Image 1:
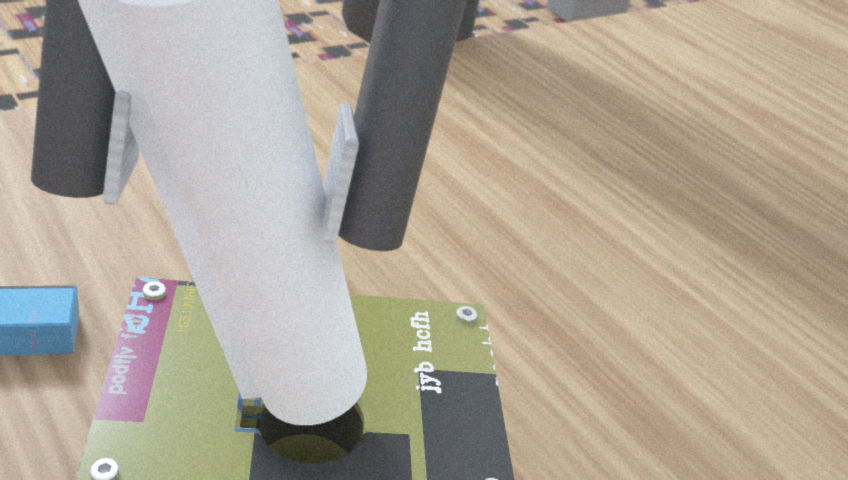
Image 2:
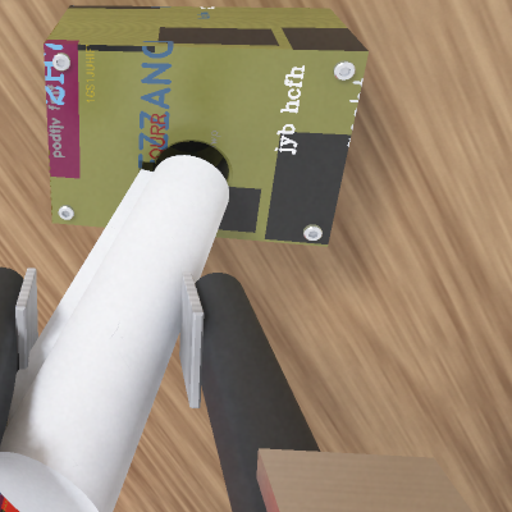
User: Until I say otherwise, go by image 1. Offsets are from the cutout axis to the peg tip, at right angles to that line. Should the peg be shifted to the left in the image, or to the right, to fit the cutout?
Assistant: It should be shifted to the right.
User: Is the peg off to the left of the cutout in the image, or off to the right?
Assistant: It's off to the left.
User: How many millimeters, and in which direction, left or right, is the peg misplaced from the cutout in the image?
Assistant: 1 mm, left
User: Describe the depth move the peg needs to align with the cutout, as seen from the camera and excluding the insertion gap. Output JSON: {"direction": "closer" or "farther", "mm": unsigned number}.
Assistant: {"direction": "closer", "mm": 2}
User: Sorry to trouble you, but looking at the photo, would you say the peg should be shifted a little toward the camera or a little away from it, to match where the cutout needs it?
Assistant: toward
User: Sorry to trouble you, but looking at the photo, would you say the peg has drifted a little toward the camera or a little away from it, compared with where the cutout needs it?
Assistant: away
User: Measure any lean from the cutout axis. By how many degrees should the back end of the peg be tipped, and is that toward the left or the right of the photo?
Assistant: 15°, toward the right.
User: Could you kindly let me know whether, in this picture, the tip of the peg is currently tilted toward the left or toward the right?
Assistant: The tip is tilted toward the right.
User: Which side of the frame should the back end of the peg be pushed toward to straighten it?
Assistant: Right
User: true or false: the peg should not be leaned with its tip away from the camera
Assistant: true
